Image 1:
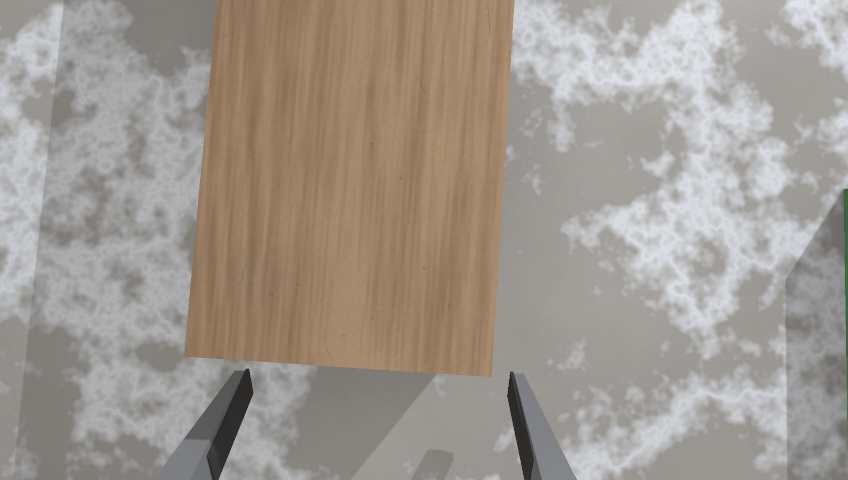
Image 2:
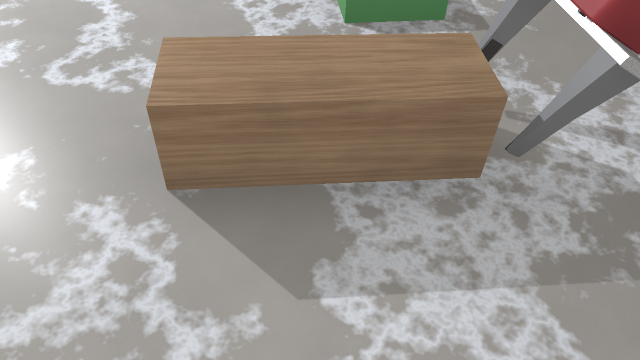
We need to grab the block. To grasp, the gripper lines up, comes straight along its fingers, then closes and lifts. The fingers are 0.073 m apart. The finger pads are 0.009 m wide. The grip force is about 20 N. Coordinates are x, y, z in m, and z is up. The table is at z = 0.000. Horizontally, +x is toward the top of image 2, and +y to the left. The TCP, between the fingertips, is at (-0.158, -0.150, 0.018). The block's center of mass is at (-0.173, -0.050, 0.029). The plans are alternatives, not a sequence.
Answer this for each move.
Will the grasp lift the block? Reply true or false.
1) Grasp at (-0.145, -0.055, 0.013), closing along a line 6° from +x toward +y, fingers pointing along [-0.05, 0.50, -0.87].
false
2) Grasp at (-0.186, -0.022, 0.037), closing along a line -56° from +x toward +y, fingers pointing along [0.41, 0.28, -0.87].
false
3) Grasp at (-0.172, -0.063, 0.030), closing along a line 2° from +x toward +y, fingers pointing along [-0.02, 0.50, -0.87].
true
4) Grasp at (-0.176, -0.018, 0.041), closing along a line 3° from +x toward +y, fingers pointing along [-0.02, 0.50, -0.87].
true
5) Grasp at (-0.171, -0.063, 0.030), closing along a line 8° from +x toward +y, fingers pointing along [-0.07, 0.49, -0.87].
true
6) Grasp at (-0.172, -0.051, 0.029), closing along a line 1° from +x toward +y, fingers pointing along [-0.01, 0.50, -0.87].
true
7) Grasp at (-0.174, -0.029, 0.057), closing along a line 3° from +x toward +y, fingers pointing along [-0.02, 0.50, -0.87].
true
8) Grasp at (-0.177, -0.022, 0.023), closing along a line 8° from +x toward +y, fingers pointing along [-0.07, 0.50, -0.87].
true
